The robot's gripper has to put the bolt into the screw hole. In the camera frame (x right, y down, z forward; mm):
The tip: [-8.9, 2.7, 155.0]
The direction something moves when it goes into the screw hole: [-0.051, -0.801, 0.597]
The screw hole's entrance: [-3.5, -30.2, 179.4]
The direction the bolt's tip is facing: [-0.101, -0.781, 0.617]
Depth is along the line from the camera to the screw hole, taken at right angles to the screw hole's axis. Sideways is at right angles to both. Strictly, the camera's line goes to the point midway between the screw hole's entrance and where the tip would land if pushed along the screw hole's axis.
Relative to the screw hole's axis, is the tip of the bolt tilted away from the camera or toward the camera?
away
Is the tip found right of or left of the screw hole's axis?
left
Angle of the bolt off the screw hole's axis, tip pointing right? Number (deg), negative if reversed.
-3
